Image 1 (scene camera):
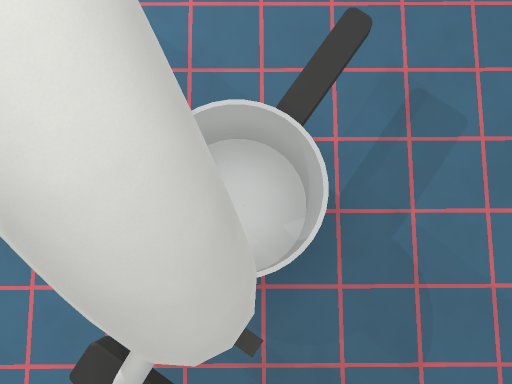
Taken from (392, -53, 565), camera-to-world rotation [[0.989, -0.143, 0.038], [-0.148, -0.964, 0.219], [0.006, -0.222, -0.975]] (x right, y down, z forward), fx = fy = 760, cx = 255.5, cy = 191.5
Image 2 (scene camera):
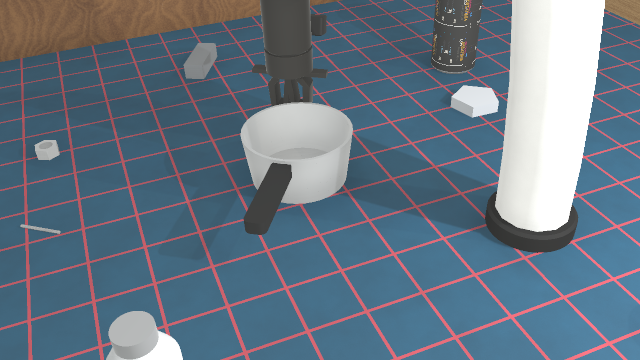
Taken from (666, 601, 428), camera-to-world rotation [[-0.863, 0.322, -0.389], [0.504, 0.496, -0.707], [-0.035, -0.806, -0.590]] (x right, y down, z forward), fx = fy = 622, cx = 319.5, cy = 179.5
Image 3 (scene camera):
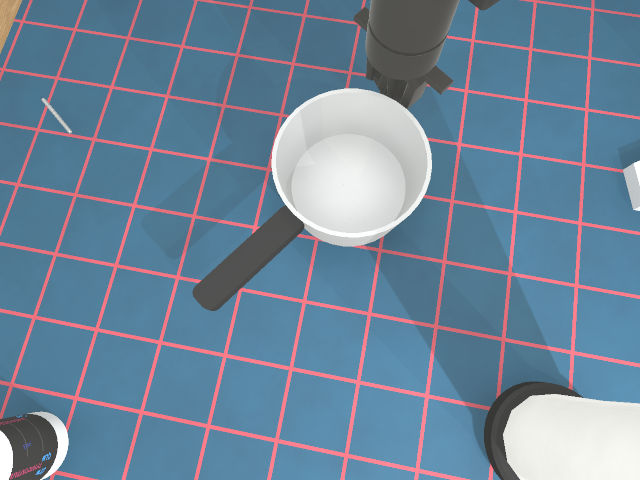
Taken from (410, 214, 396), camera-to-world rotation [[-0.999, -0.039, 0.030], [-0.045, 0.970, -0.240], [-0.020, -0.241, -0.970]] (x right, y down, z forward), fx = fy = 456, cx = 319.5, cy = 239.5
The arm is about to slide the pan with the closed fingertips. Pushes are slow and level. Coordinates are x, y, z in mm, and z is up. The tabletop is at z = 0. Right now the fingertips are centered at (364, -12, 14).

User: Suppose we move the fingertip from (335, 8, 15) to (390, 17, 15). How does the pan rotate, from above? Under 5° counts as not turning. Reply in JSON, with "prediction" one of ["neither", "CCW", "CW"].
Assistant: {"prediction": "CCW"}
